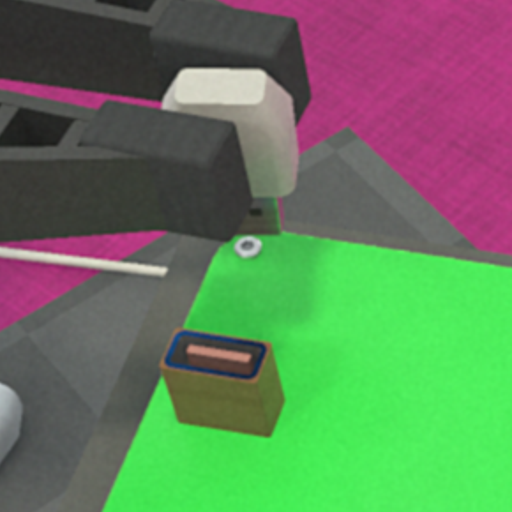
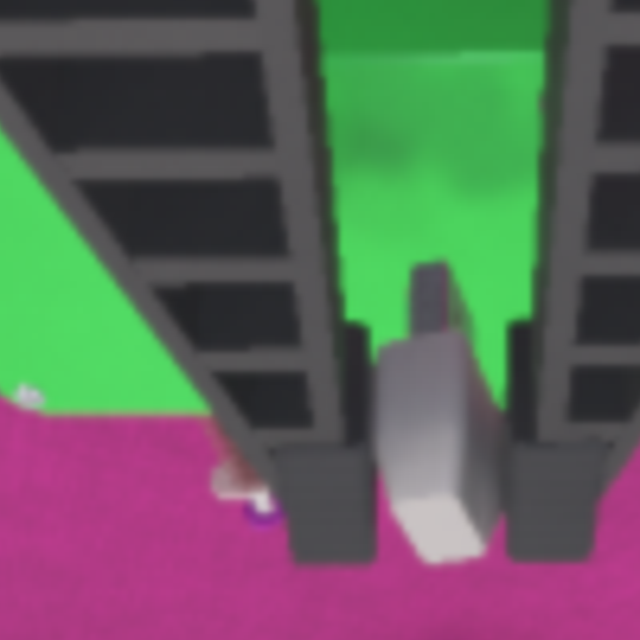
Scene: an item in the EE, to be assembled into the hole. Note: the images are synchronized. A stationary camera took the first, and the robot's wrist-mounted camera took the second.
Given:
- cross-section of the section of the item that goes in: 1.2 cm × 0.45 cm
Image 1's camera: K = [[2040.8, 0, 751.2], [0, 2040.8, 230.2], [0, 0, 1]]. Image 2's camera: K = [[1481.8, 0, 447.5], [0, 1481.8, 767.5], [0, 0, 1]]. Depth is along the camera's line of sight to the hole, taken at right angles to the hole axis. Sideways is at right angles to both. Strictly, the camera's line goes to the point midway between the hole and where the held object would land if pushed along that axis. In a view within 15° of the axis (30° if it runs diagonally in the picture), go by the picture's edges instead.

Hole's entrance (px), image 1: [215, 355]
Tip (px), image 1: [243, 225]
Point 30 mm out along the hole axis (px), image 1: [179, 228]
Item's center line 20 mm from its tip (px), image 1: [228, 135]
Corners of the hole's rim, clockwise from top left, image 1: [181, 334], [262, 347], [251, 375], [168, 362]
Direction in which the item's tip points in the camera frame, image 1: [-0.08, 0.65, 0.75]
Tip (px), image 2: [443, 296]
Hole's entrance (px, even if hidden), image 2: [283, 249]
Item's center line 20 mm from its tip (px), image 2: [440, 447]
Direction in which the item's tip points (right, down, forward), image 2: [0.01, -0.92, 0.38]
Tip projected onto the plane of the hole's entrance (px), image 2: [447, 242]
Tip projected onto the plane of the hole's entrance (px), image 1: [251, 257]
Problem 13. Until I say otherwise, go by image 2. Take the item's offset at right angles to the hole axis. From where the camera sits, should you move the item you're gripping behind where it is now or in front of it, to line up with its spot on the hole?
Behind
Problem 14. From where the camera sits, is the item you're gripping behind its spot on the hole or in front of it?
In front
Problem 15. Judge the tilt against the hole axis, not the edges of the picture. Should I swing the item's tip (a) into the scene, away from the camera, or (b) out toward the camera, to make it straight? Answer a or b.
a
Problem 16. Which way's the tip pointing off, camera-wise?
Toward the camera.
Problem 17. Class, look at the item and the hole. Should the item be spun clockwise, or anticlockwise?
clockwise
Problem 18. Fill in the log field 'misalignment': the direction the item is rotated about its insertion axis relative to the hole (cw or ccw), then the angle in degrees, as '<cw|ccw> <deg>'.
ccw 13
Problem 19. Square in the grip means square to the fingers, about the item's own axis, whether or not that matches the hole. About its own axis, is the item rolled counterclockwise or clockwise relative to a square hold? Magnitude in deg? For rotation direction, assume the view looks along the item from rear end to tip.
16° counterclockwise
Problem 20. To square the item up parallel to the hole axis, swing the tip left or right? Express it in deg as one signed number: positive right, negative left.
2
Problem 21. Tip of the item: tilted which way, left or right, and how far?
2° to the left
